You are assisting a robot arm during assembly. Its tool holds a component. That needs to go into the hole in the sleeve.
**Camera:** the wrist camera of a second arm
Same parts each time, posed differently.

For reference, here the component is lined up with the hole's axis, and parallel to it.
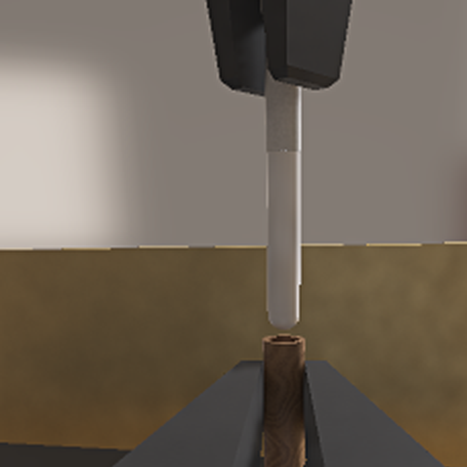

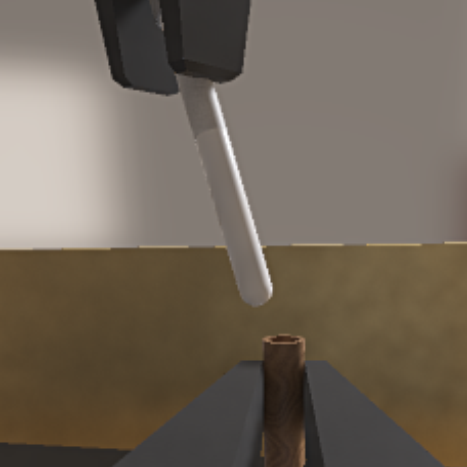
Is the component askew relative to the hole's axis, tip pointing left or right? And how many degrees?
right, 15.9 degrees
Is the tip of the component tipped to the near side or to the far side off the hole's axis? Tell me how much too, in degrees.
near side, 14.6 degrees
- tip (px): [260, 305]

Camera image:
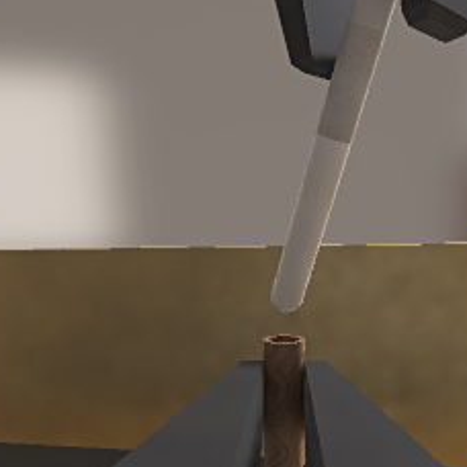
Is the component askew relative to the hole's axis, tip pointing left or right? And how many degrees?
left, 15.5 degrees
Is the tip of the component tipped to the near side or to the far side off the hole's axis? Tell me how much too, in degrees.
far side, 15.1 degrees
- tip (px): [282, 310]
